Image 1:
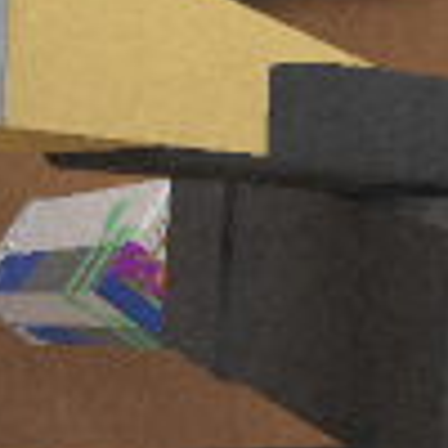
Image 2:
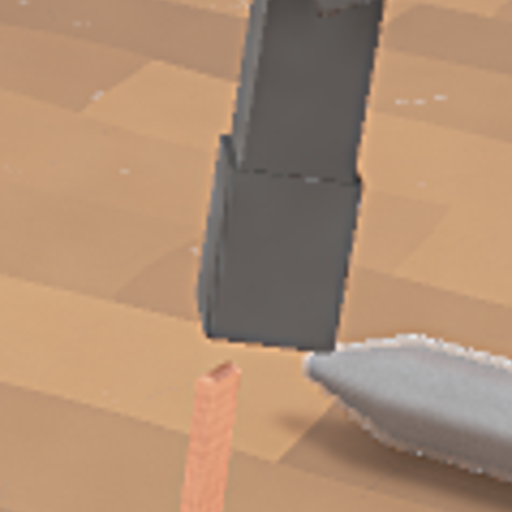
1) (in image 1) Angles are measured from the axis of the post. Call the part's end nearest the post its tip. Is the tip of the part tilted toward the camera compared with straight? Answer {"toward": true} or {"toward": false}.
{"toward": false}
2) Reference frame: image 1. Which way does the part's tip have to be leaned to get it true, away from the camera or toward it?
Toward
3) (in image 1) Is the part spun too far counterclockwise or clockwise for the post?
Counterclockwise
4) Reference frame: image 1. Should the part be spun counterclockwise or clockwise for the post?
Clockwise
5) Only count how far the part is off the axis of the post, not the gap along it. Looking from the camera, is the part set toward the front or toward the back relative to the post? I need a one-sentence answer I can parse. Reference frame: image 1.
It is set toward the front.
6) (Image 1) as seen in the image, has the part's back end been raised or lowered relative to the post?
it's been lowered.
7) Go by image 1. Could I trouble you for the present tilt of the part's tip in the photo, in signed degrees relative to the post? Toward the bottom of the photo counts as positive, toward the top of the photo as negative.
-7°
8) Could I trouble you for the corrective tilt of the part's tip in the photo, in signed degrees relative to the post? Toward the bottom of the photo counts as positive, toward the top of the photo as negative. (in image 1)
+7°
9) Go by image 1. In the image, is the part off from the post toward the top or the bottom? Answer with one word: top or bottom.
top
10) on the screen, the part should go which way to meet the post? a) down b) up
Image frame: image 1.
a
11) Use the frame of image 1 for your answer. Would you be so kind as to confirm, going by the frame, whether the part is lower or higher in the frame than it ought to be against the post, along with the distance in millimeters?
Higher, 0.9 mm
